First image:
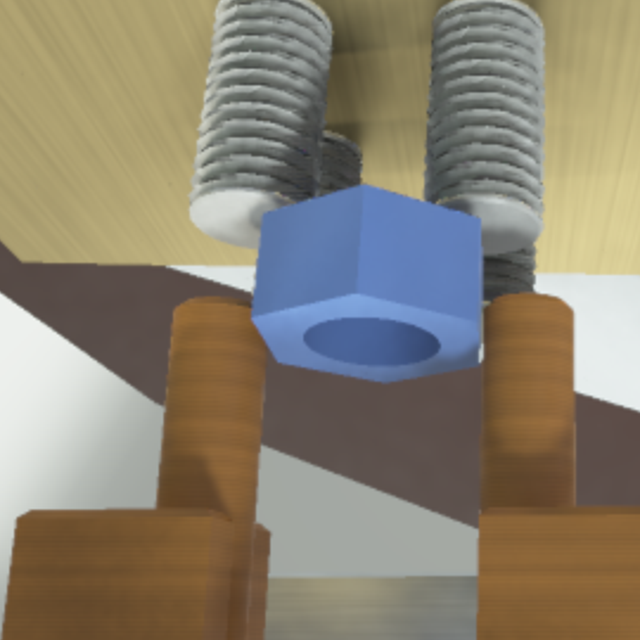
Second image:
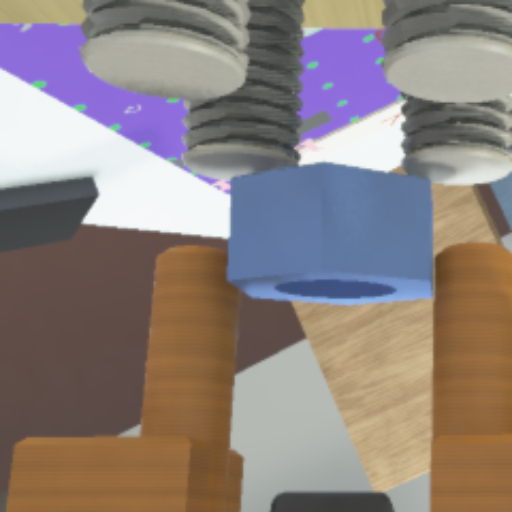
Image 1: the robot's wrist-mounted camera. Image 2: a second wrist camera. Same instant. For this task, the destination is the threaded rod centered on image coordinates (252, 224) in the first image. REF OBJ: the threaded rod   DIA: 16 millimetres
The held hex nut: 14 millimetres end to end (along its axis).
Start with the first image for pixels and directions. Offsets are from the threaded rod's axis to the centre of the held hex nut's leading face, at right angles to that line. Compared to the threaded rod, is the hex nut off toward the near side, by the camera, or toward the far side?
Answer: Toward the near side, 5 mm.
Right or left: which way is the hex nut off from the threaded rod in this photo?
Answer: It's off to the right.
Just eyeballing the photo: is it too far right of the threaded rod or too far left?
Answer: It's too far right.
